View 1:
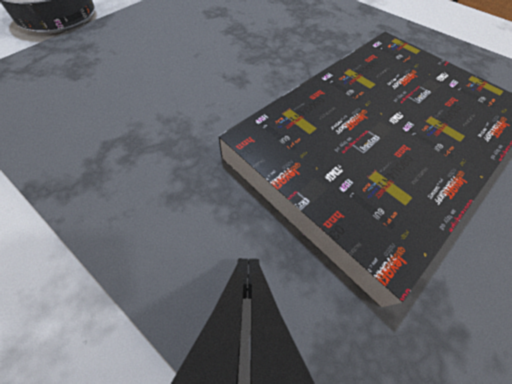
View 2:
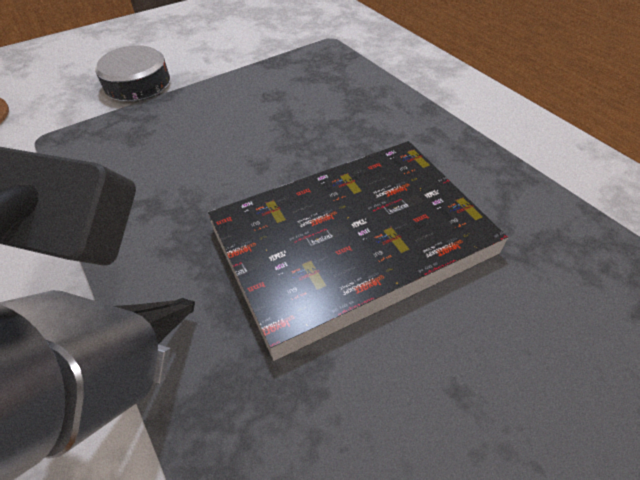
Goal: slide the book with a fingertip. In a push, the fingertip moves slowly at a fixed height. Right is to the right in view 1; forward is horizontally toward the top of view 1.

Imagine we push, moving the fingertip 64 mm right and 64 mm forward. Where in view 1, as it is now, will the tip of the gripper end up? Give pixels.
(341, 173)

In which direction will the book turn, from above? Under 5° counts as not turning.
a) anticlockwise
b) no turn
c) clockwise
b

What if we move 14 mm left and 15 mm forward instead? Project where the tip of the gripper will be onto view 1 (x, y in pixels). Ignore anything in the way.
(224, 239)
